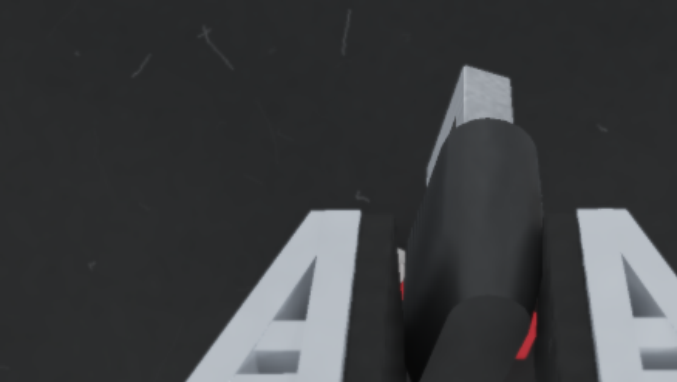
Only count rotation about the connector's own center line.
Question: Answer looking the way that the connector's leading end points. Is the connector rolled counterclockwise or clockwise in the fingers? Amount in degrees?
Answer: 18.5 deg clockwise

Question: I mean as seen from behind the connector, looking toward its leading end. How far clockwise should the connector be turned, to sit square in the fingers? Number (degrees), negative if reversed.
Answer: -18.5

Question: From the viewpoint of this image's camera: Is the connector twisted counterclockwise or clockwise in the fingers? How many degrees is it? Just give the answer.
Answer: 18.5 deg clockwise

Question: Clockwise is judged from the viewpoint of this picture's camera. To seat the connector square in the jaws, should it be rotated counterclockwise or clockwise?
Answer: Counterclockwise
